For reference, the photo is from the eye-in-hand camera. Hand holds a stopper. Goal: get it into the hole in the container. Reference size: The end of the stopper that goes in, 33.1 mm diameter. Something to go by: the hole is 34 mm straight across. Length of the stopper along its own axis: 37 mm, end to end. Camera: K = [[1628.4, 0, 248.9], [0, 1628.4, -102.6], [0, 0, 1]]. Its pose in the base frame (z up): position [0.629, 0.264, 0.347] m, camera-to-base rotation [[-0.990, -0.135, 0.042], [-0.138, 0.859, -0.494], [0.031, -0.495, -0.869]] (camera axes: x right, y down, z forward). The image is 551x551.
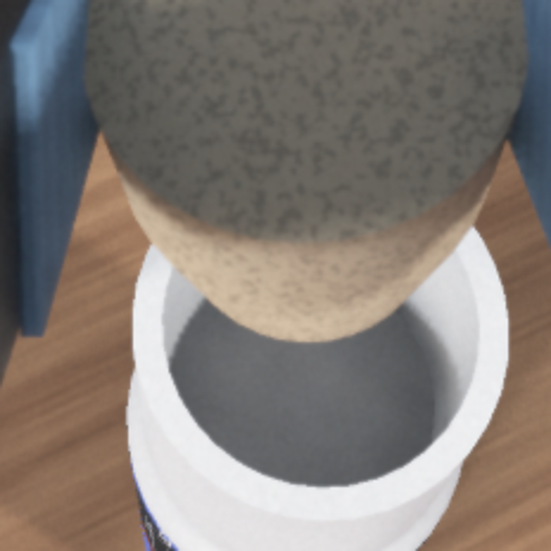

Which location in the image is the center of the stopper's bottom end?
(307, 215)

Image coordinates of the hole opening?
(320, 321)

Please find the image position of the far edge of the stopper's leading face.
(333, 101)

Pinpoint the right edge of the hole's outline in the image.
(477, 359)

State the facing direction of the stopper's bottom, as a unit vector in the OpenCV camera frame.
[0.04, 0.55, 0.83]

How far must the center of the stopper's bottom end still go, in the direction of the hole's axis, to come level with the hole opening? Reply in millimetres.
20 mm

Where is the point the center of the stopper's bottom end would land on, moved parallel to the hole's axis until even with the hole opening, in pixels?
(295, 275)

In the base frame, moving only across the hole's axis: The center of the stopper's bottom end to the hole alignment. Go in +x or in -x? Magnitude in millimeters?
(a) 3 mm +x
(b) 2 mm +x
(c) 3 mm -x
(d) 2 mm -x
c

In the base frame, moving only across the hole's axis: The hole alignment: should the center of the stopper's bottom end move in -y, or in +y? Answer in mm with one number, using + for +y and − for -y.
+4

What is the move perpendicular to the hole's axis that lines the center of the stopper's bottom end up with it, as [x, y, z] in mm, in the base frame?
[-3.3, 4.5, 0.0]

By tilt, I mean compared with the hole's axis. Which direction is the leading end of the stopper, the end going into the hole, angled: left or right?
right

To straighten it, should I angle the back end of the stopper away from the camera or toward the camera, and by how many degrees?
Toward the camera, 3 degrees

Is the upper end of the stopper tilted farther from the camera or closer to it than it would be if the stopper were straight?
farther

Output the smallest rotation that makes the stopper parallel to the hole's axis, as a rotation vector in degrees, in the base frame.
[-3, -4, 0]

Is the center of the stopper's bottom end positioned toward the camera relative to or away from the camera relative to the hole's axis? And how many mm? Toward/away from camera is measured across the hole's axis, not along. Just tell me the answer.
away, 4 mm

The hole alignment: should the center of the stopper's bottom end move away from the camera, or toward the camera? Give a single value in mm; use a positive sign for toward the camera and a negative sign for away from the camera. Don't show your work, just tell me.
+4

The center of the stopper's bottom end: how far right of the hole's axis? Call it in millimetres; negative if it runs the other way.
-4

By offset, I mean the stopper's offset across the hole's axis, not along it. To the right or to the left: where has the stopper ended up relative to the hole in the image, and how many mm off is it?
To the left, 4 mm
